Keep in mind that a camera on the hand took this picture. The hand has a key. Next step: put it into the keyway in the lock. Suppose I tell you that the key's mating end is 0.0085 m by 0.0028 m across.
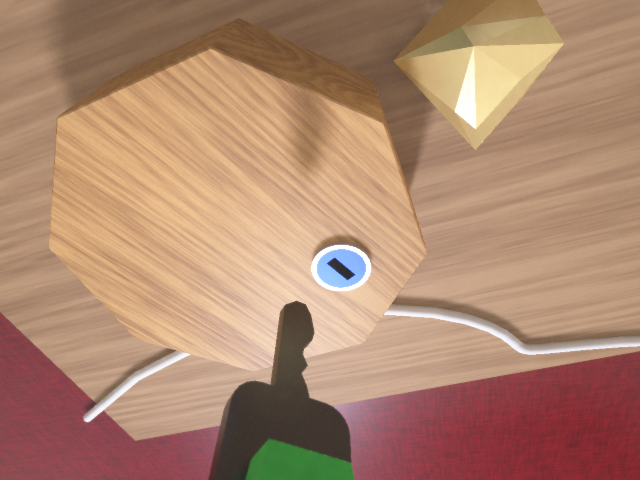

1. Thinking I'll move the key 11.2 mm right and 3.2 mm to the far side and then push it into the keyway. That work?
No. Twist the key 17° clockwise, as seen from its tail end. Then make that move, and slide it straight in.
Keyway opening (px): (341, 269)
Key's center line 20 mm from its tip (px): (293, 371)
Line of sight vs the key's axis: 44°
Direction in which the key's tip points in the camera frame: [0.01, -0.59, 0.81]
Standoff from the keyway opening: 19.0 mm
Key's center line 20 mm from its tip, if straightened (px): (293, 371)
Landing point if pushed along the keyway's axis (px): (302, 259)
